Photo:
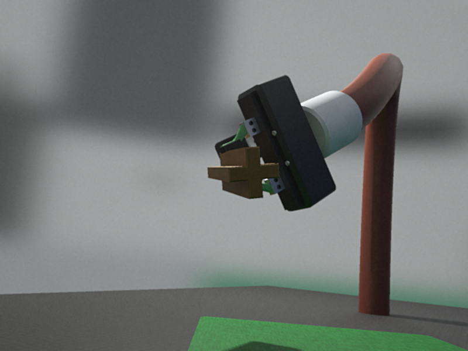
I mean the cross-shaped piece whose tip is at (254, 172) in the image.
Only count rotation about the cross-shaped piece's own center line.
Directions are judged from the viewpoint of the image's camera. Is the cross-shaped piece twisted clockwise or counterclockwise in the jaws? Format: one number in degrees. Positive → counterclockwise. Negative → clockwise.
-19
